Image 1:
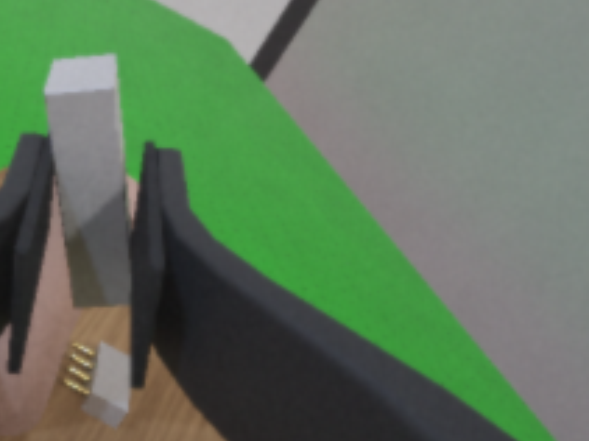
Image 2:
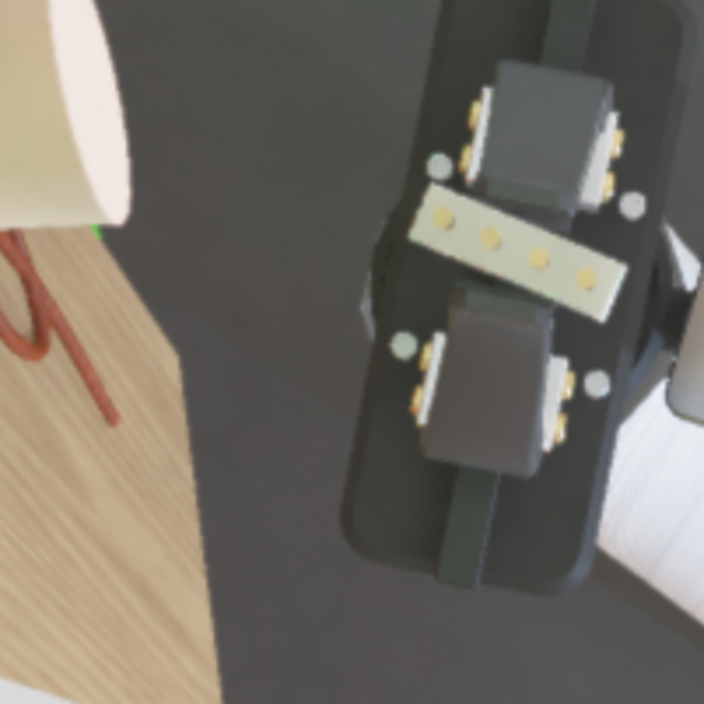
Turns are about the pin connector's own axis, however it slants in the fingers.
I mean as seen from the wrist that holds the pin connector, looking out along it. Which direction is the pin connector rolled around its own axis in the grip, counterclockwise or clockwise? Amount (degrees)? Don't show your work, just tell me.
counterclockwise, 12 deg
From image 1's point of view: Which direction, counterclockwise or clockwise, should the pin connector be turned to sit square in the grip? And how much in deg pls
clockwise, 12 deg
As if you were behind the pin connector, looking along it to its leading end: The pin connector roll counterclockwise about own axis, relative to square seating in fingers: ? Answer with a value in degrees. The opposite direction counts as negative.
+12
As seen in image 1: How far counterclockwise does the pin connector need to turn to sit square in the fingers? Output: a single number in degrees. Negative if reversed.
-12
